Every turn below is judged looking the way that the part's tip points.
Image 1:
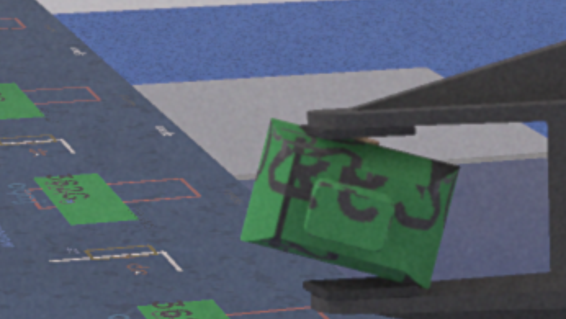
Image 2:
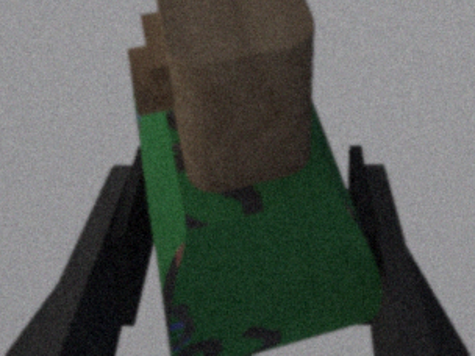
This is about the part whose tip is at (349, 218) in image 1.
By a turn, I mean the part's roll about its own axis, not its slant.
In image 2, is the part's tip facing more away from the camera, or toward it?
Away
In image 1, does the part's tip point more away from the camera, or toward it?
Toward
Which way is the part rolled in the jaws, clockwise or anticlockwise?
Anticlockwise
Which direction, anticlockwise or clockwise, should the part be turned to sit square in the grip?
Clockwise
